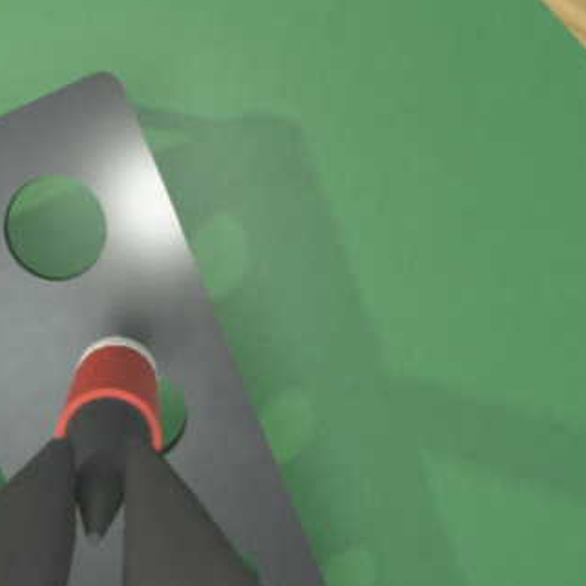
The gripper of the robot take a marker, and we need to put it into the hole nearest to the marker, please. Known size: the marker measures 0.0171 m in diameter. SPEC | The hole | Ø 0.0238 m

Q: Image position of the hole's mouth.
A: (138, 416)
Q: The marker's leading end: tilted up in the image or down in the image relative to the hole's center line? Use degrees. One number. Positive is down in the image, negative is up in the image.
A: 0
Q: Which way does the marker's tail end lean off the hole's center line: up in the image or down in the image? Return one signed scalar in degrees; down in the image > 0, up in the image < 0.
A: 0
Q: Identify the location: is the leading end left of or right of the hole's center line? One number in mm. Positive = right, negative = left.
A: -4
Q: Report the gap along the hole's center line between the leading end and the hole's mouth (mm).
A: 22 mm
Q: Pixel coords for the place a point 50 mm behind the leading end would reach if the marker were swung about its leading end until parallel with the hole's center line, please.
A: (107, 446)
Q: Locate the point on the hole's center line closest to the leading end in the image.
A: (137, 443)
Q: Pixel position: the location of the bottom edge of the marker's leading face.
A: (117, 409)
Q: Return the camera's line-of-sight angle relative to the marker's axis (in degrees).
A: 13 degrees
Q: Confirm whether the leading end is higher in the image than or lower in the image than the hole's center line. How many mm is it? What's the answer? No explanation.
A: higher, 15 mm
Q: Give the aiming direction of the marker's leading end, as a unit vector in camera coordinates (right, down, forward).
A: [0.01, -0.27, 0.96]
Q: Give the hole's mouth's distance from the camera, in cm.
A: 21.5 cm
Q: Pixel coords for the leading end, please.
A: (117, 375)
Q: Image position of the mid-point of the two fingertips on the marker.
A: (101, 487)
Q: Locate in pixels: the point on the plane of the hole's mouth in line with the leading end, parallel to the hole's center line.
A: (120, 354)
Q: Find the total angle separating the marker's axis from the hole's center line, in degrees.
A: 0 degrees
